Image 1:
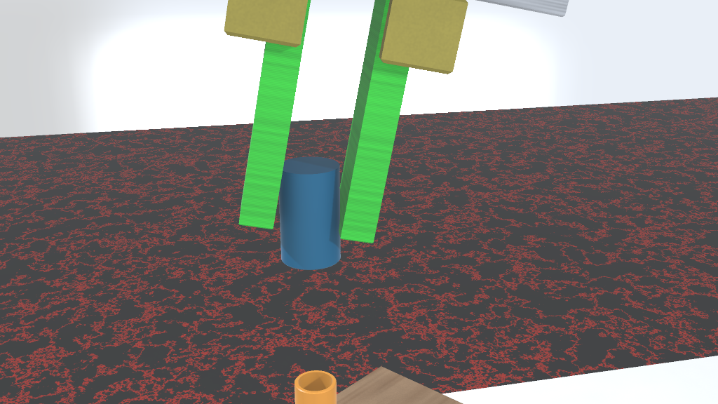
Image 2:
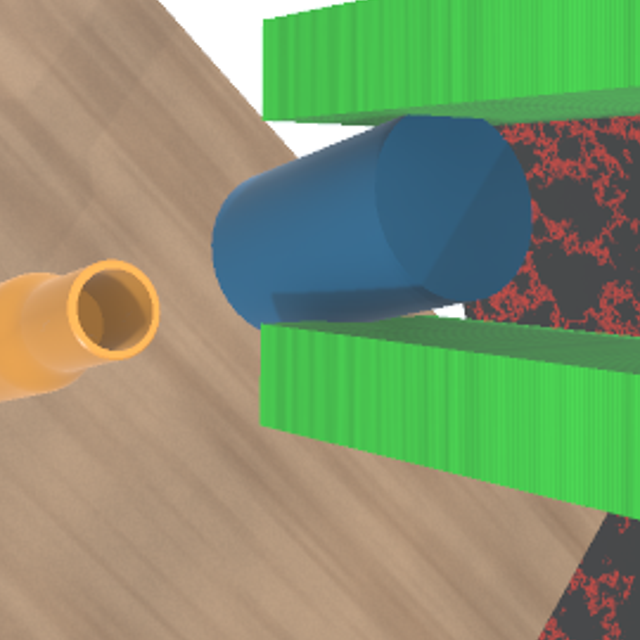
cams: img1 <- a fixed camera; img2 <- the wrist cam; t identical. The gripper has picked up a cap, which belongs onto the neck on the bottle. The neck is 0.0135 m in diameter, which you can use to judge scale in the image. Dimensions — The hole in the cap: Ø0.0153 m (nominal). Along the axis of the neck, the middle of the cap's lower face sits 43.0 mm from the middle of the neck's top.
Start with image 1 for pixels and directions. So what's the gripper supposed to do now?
It's lined up and straight, so guide it straight on.
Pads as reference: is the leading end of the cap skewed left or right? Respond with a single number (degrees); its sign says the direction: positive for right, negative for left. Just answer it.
11
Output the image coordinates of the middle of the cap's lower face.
(311, 258)
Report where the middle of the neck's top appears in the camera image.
(315, 381)
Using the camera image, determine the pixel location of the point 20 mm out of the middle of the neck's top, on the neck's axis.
(314, 325)
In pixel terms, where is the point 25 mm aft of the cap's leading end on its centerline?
(309, 179)
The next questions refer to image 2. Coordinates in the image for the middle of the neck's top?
(115, 309)
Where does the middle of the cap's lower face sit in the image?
(283, 254)
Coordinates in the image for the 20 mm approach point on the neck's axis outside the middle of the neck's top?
(184, 288)
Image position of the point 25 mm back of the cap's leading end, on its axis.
(427, 210)
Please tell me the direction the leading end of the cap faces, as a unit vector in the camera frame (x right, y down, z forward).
[-0.54, 0.19, 0.82]
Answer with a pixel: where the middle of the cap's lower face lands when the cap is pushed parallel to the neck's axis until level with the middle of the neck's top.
(115, 306)
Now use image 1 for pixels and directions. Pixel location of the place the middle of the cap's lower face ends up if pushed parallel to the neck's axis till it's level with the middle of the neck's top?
(313, 381)
